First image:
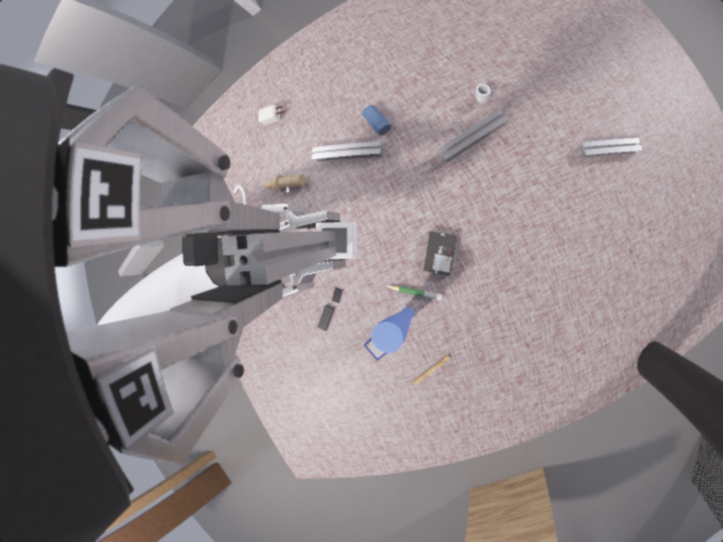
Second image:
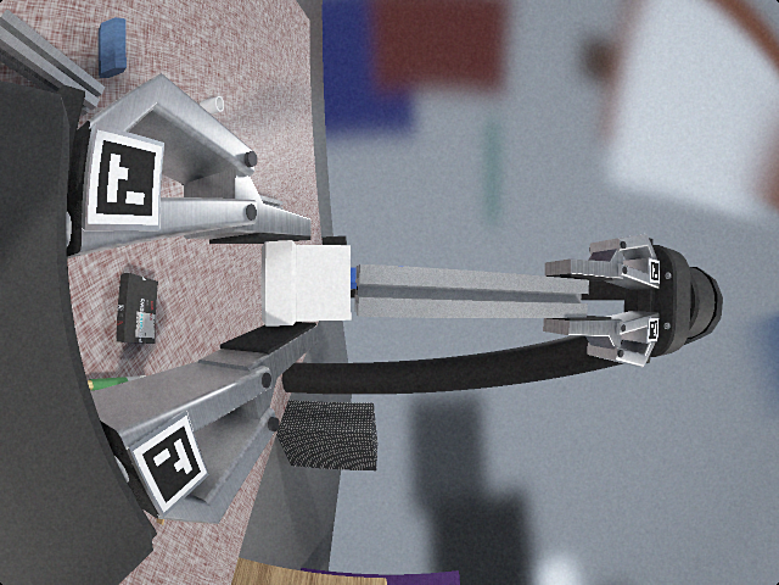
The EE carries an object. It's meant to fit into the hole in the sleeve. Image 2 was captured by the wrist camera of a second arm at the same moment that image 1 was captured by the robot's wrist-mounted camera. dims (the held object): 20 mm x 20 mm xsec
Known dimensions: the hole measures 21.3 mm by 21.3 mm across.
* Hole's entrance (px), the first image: [334, 240]
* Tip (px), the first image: [323, 244]
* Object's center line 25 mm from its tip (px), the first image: [314, 245]
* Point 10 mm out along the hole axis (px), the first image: [332, 240]
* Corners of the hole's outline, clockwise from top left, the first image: [321, 227], [347, 227], [347, 253], [321, 253]
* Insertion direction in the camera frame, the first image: [0.06, -0.10, 0.99]
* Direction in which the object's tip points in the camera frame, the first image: [0.14, -0.15, 0.98]
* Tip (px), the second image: [357, 289]
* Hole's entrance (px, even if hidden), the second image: [345, 283]
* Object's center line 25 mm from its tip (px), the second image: [415, 291]
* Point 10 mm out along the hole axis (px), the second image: [368, 283]
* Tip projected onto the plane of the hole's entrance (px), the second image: [348, 289]
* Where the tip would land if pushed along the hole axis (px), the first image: [324, 243]
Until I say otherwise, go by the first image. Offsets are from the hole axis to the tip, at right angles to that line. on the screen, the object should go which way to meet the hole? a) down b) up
b
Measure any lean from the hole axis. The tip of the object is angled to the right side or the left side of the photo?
It is angled to the right side.
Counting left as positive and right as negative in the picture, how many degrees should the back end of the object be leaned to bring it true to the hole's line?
-5°
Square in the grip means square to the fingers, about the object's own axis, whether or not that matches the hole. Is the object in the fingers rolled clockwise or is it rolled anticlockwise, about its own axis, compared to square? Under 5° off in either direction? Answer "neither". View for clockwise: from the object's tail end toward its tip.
neither
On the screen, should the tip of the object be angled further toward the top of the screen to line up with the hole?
No
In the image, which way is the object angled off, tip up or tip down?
Tip up
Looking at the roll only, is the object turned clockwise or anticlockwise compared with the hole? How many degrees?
3° anticlockwise
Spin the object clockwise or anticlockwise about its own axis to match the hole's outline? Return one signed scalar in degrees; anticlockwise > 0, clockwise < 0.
-3
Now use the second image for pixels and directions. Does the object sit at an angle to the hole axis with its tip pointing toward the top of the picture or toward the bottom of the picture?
Up
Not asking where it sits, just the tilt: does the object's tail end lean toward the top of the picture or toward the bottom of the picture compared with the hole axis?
Down
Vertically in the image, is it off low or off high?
Low
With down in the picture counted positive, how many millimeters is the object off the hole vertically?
2 mm
